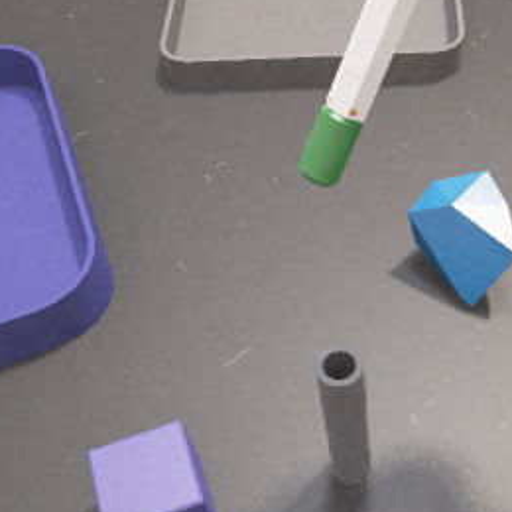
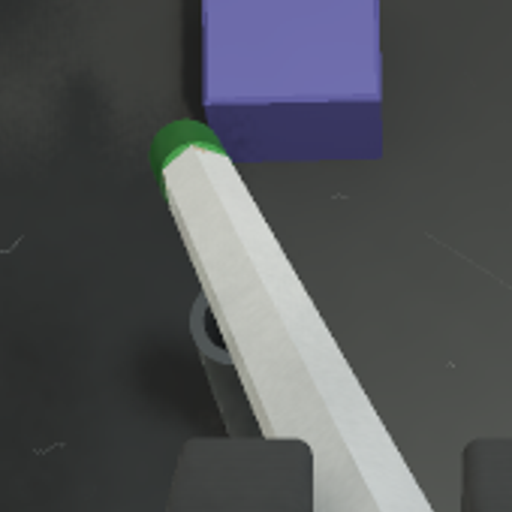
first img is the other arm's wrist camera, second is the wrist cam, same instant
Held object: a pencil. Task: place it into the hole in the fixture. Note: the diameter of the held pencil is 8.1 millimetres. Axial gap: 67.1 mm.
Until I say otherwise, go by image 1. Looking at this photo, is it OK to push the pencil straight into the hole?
No. Tilt the pencil's upper end 29° left and 21° toward the camera, pivoting on its leading end. Then guide it straight in.
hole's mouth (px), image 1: [339, 365]
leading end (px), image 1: [316, 178]
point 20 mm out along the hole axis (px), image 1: [334, 321]
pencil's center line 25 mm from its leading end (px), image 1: [370, 49]
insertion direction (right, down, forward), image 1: [0.04, 0.52, 0.85]
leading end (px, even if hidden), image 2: [185, 154]
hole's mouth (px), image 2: [235, 320]
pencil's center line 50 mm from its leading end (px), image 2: [245, 277]
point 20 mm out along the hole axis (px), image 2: [224, 280]
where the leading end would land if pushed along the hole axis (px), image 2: [232, 320]
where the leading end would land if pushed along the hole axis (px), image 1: [339, 366]

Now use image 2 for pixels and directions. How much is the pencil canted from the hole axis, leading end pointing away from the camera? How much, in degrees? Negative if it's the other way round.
35

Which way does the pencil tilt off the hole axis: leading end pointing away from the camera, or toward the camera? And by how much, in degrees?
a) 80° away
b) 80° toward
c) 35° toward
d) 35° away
d
